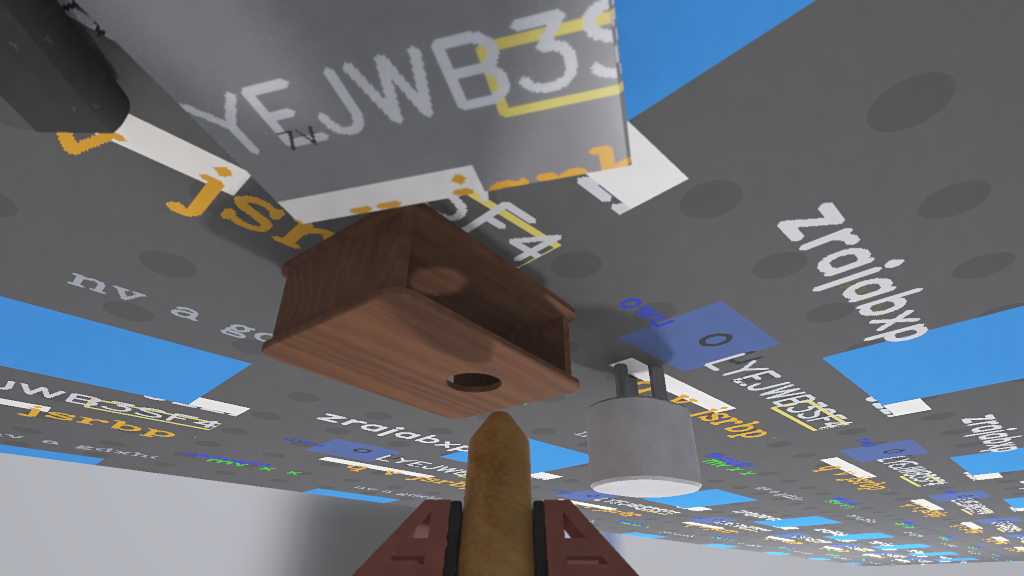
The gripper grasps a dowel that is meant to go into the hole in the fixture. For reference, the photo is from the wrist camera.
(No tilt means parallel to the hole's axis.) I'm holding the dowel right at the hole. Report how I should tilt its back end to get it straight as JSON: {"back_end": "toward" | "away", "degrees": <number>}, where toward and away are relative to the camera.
{"back_end": "away", "degrees": 28}

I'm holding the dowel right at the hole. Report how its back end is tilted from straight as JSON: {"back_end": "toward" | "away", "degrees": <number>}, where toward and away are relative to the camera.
{"back_end": "toward", "degrees": 28}

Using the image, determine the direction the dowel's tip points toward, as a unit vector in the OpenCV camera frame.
[0.00, -0.53, 0.85]

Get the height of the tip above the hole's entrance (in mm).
11.4

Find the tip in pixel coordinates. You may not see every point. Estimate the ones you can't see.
(500, 419)

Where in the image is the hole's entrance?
(473, 383)

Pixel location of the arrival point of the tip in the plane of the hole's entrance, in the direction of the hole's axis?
(500, 374)

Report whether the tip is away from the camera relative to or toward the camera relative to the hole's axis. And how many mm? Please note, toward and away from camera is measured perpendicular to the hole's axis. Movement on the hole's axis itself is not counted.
6.5 mm toward

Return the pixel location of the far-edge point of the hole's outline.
(474, 392)

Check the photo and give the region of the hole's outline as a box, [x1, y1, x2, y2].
[446, 372, 501, 392]

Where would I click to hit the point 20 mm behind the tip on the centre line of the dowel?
(498, 490)

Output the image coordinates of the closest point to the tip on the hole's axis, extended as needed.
(472, 426)
